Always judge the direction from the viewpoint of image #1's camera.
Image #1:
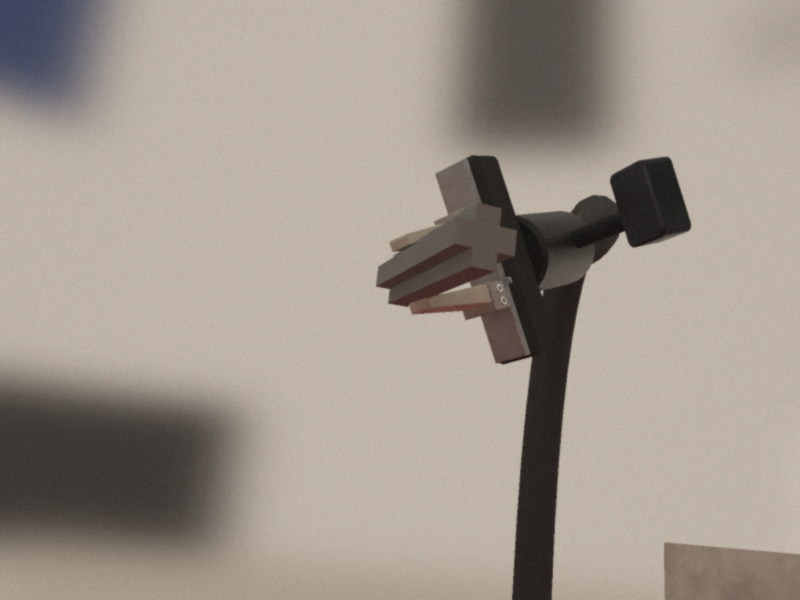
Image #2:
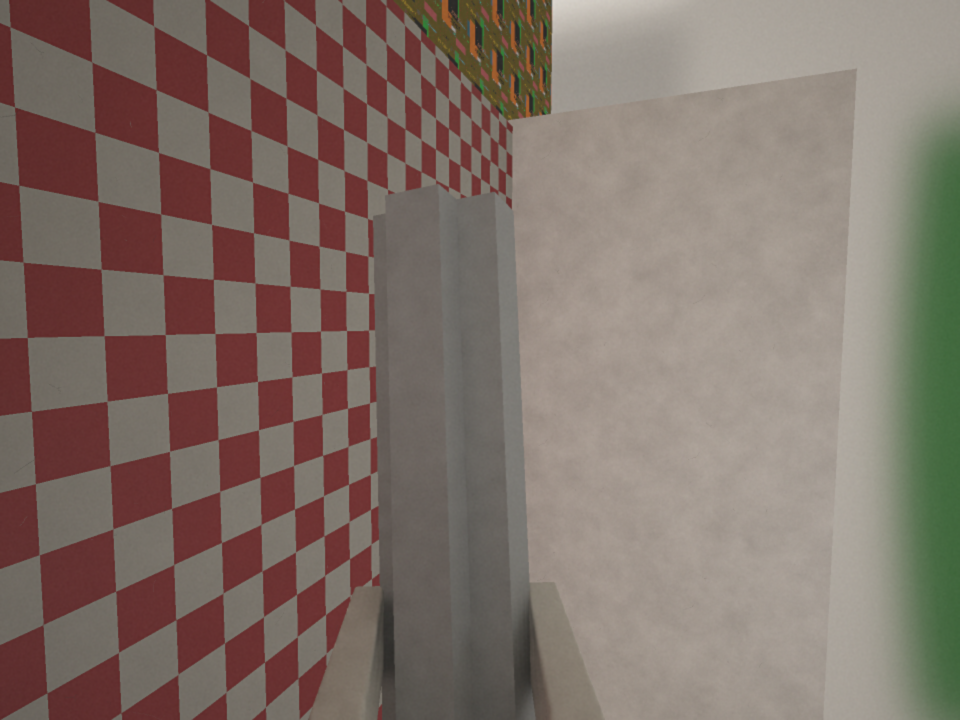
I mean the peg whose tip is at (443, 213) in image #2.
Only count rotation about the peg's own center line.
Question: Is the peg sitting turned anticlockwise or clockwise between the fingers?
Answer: clockwise

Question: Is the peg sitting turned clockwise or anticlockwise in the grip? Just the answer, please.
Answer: clockwise
